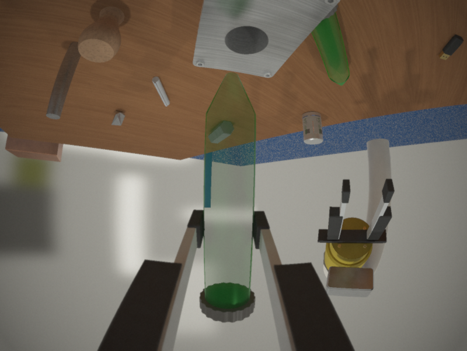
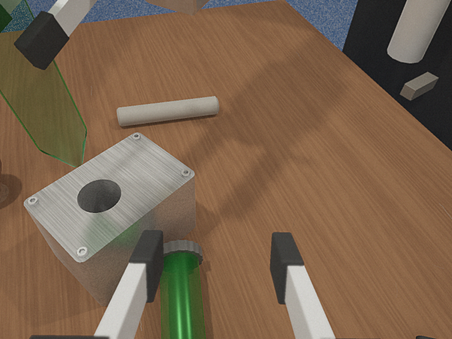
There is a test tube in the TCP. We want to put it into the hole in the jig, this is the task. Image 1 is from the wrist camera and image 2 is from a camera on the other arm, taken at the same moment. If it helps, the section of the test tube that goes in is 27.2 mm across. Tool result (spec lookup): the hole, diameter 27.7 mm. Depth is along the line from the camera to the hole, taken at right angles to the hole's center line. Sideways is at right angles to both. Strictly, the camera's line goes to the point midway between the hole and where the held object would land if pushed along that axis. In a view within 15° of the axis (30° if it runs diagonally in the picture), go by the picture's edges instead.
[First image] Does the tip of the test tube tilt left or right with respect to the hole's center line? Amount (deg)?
0°

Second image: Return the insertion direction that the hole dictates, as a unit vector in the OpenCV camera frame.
[-0.05, 0.67, 0.74]

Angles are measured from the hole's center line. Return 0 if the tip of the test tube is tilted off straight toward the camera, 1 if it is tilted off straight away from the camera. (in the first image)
0

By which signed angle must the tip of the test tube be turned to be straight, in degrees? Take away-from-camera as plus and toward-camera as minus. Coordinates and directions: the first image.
+7°

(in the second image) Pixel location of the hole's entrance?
[99, 195]

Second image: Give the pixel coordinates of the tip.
[77, 162]

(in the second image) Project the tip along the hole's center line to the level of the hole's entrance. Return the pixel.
[88, 191]

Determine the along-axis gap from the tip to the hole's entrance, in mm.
27.3

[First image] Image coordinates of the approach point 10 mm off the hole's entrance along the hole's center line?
[246, 52]

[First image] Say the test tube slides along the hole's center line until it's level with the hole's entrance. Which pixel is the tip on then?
[232, 41]

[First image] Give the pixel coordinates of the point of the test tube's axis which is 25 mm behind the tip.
[230, 115]

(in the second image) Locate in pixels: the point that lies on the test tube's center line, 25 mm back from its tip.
[61, 134]

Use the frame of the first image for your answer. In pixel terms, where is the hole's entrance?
[246, 41]

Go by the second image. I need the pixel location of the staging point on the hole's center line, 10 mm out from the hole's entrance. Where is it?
[95, 185]

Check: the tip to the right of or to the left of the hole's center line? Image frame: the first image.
left

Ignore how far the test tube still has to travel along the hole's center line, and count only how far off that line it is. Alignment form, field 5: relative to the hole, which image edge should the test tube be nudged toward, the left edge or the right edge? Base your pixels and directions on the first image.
Right edge

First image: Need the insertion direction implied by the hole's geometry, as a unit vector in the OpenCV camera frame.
[0.02, -0.99, 0.11]

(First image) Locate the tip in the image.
[231, 75]

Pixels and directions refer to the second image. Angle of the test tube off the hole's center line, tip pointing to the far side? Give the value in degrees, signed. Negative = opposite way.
+4

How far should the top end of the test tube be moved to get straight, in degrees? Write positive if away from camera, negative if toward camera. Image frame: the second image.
+4°

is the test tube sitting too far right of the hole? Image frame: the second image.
no

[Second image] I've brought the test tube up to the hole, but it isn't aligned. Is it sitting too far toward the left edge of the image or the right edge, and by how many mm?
The left edge, 5.6 mm
